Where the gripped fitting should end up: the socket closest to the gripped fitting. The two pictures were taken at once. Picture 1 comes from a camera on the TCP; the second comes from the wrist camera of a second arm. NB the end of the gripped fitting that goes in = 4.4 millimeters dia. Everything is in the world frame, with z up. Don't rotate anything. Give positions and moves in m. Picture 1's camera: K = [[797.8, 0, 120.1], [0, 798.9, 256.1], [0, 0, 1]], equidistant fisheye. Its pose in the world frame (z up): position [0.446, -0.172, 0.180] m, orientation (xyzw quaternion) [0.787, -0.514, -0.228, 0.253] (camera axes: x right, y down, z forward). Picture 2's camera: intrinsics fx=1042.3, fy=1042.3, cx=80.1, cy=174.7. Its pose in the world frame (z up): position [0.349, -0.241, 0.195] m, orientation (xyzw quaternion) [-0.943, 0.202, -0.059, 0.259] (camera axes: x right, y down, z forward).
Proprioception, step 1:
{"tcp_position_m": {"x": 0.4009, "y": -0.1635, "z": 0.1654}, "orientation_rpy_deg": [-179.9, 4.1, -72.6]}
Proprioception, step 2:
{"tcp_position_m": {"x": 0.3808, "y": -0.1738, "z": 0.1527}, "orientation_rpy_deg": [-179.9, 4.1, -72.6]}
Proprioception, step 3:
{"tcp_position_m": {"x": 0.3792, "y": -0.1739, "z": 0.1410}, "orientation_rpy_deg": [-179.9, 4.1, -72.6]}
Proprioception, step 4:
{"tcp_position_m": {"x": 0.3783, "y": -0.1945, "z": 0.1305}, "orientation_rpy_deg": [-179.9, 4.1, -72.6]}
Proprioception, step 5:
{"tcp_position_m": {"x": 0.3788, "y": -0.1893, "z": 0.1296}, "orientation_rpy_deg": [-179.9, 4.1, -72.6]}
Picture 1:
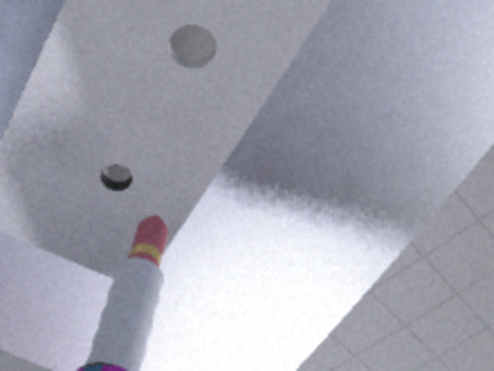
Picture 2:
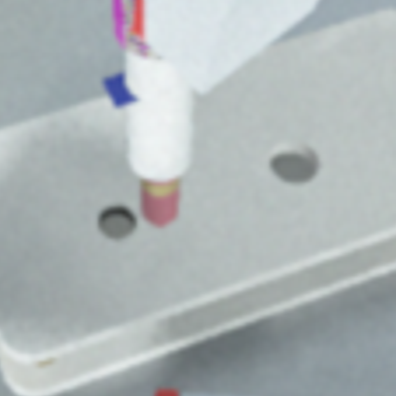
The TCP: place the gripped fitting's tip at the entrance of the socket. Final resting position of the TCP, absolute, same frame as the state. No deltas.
{"x": 0.3768, "y": -0.1830, "z": 0.1200}
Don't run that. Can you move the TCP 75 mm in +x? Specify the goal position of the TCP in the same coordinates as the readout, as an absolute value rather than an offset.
{"x": 0.4538, "y": -0.1893, "z": 0.1296}
